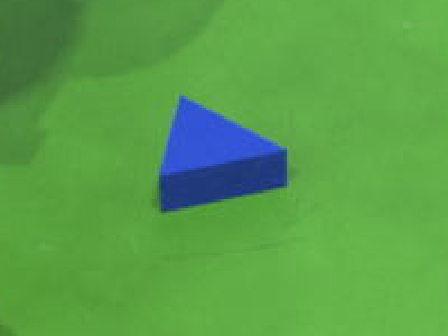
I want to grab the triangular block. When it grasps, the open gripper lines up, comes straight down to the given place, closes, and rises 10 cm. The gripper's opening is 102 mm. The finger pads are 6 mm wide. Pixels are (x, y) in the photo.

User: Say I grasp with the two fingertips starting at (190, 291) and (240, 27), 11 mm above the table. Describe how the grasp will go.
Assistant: It's held firmly, and lifts cleanly.
